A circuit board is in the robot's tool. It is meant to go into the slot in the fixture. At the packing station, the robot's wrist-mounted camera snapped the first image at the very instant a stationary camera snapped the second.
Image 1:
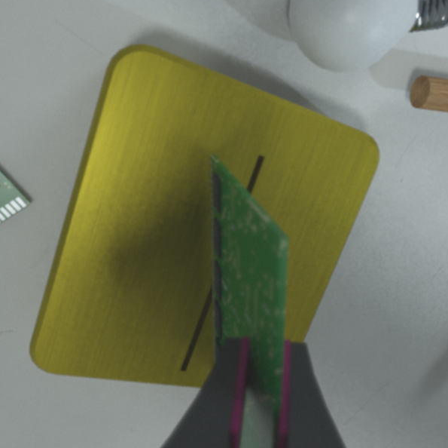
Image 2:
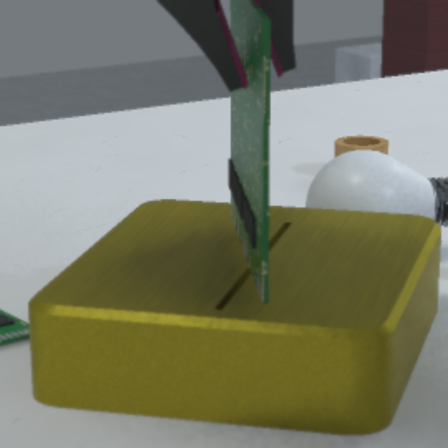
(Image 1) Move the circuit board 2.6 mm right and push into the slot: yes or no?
No. Twist the circuit board 20 degrees clockwise, as seen from its back end. Then make that move, and guide it straight in.
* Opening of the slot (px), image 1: [220, 269]
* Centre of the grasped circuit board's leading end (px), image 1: [214, 275]
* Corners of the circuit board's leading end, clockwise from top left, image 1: [210, 160], [215, 160], [218, 371], [213, 371]
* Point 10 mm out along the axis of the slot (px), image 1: [226, 282]
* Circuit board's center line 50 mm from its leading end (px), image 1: [251, 369]
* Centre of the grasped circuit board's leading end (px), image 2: [247, 255]
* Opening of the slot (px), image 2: [256, 262]
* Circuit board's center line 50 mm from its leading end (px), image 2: [248, 72]
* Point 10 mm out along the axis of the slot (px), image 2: [256, 227]
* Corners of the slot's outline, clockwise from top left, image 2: [284, 223], [291, 223], [223, 308], [214, 307]
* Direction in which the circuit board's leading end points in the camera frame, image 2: [0.01, 0.93, 0.38]
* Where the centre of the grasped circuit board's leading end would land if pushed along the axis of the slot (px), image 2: [247, 263]
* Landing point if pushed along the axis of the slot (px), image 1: [213, 272]

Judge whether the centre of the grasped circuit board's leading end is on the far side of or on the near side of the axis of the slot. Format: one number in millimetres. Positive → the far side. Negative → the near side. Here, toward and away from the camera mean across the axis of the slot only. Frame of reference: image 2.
-1.1
